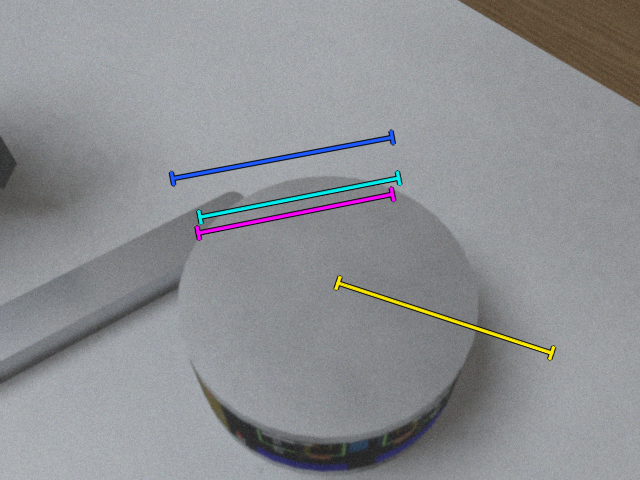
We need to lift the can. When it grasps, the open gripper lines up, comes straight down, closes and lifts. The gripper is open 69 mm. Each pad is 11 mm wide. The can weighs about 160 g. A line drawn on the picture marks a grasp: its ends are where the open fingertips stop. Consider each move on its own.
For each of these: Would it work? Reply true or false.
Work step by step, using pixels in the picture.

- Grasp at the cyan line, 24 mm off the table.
Open fingertips: (199, 217) and (398, 178)
Way in: clear.
The fingers overlap it by 11 mm from their tips.
They meet a corner or a slope.
That's too steep for friction to hold.
Answer: false

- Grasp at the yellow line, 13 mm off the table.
Open fingertips: (337, 283) and (551, 353)
Way in: a finger hits the can at (332, 258).
Answer: false
